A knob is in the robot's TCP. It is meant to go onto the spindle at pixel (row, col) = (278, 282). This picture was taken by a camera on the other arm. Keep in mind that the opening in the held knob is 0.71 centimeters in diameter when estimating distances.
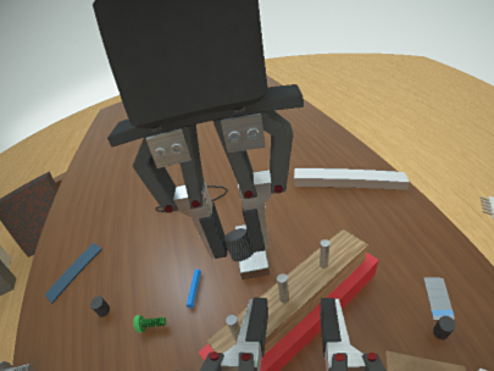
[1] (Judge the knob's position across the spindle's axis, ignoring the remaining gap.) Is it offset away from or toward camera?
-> Away
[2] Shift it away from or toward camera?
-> Toward
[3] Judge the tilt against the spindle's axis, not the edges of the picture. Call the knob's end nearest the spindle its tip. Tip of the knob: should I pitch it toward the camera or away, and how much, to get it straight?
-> Away, 17°
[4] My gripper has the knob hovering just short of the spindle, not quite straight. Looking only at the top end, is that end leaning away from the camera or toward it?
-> Away from the camera.
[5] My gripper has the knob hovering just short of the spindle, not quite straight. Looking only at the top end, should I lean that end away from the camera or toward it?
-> Toward the camera.
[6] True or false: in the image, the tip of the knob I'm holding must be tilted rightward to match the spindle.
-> False
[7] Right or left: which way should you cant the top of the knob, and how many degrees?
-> Right, 10 degrees
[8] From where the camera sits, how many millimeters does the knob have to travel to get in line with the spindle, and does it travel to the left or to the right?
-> 22 mm, to the right
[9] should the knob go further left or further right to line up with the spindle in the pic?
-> further right
